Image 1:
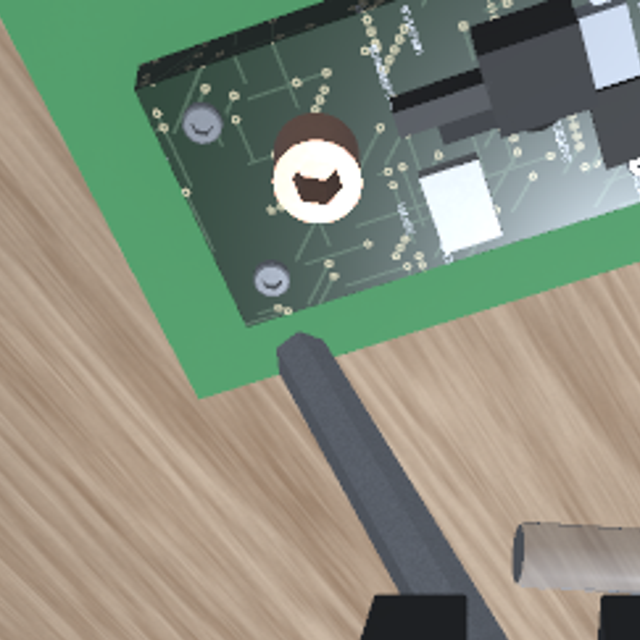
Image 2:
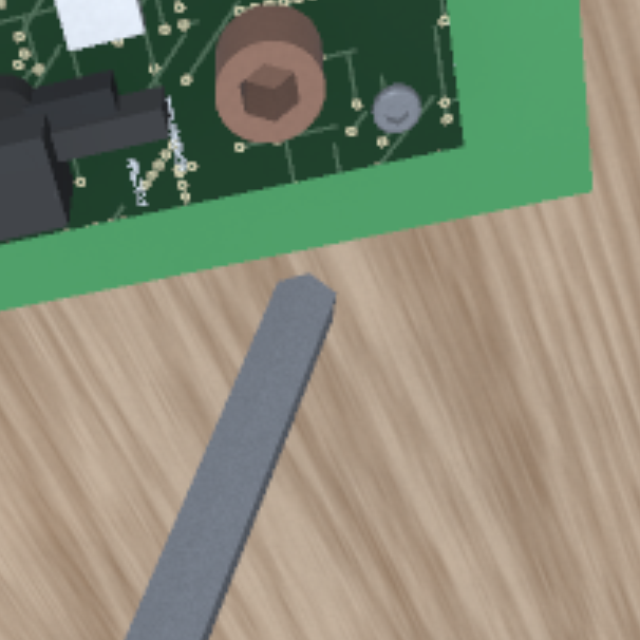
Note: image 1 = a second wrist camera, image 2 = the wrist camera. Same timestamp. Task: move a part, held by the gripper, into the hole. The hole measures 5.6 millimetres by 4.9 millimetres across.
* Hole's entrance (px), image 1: (317, 182)
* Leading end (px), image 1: (300, 354)
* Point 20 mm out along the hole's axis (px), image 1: (321, 273)
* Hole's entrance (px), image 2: (269, 93)
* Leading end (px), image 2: (306, 299)
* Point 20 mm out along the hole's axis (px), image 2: (272, 212)
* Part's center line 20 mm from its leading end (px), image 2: (235, 471)
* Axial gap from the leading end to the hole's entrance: 33 mm
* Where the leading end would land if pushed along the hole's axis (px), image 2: (296, 85)
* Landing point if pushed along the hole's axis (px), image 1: (297, 190)

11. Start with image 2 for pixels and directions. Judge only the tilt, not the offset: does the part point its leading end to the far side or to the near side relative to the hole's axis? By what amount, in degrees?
2° to the near side

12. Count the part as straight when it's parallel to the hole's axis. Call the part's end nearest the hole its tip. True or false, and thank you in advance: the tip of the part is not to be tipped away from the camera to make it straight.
False

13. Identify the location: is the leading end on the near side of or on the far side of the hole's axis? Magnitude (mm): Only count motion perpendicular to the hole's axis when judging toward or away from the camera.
0 mm

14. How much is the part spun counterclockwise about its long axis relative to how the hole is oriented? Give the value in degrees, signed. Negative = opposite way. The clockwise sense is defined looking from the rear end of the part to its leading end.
-17

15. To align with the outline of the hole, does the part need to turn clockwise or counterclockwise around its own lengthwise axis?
Counterclockwise

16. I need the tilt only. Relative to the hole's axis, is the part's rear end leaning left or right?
Left

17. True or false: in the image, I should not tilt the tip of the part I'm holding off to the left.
False

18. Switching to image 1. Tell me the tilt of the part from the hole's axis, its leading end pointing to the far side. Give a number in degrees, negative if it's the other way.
5

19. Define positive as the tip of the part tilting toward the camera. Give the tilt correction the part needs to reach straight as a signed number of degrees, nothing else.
5
